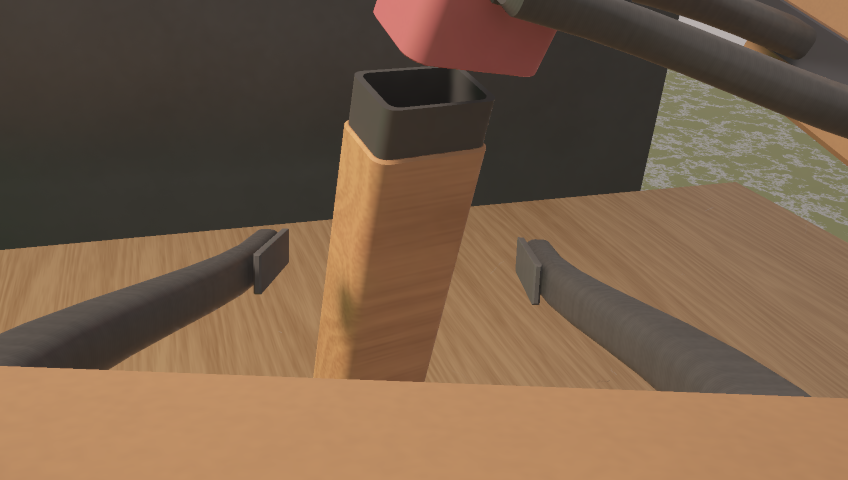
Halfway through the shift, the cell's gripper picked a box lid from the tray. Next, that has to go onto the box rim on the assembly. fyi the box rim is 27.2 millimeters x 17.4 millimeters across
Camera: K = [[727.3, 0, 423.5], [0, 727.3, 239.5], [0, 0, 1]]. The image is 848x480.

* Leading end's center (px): [455, 42]
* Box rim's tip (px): [425, 86]
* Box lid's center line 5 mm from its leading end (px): [465, 20]
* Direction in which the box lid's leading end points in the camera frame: [-0.34, 0.73, 0.59]
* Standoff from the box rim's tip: 11.7 mm
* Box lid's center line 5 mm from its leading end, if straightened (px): [460, 18]
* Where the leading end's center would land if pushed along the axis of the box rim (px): [444, 95]
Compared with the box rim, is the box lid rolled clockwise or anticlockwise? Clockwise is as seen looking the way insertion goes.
Clockwise
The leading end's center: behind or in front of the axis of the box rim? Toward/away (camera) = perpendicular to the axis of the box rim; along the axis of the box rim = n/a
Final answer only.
In front
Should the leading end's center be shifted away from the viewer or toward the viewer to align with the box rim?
Away
